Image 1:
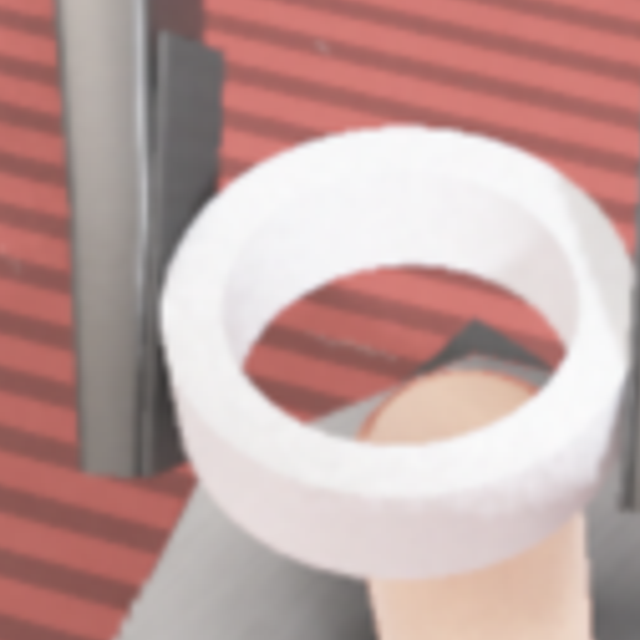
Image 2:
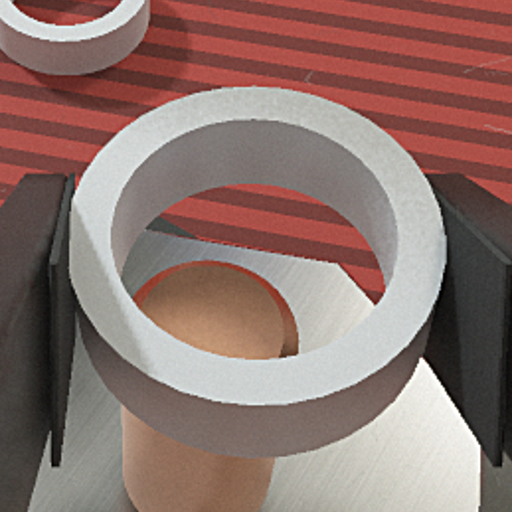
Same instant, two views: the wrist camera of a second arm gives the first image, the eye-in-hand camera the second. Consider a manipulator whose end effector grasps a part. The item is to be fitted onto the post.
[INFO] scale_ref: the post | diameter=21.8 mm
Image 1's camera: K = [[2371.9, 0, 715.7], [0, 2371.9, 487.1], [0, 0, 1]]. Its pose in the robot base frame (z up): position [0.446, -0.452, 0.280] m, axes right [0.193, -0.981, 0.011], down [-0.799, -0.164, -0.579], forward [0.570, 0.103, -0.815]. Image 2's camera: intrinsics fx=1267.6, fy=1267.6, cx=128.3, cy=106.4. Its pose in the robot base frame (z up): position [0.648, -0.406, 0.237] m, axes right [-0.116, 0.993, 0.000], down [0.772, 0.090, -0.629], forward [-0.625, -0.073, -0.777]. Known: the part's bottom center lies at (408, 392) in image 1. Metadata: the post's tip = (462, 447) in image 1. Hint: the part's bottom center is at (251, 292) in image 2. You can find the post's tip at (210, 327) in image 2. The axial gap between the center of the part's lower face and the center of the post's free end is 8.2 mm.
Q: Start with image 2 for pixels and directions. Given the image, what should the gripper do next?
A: Tilt the part's tail end 3° right, pivoting on its bottom. Shift the part 4 mm left. Then guide it straight on.

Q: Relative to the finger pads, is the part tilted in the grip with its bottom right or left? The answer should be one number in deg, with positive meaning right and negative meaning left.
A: 3

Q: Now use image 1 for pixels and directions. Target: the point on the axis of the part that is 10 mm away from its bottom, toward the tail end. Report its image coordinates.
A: (404, 323)

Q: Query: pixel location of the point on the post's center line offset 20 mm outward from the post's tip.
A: (444, 311)

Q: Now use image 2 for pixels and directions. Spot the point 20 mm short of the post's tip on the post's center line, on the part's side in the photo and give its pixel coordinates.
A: (219, 237)

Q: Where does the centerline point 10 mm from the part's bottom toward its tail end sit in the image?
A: (252, 245)

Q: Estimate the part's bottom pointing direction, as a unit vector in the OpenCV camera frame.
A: [0.06, 0.63, 0.77]

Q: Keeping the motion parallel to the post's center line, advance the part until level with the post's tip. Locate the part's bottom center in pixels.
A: (246, 327)

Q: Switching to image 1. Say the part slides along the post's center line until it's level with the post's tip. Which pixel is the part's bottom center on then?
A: (416, 445)
